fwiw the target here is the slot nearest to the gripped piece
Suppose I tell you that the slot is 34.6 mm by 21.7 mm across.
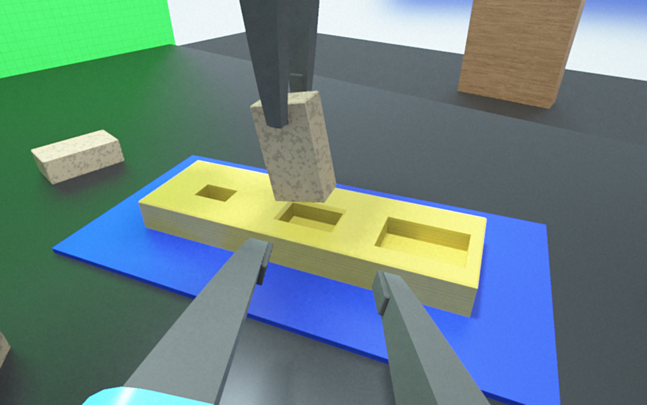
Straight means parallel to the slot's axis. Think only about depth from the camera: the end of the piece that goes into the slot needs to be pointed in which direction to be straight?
Away from the camera
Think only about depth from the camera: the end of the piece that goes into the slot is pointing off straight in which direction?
Toward the camera
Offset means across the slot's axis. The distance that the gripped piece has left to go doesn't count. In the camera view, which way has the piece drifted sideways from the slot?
To the left
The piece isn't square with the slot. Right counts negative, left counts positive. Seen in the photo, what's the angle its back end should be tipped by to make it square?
-10°
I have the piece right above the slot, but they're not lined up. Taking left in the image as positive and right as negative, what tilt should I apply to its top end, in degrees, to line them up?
-10°
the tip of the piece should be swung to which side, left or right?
left
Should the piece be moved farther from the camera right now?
No
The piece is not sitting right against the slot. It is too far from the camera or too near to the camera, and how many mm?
Too far from the camera, by 7.2 mm.
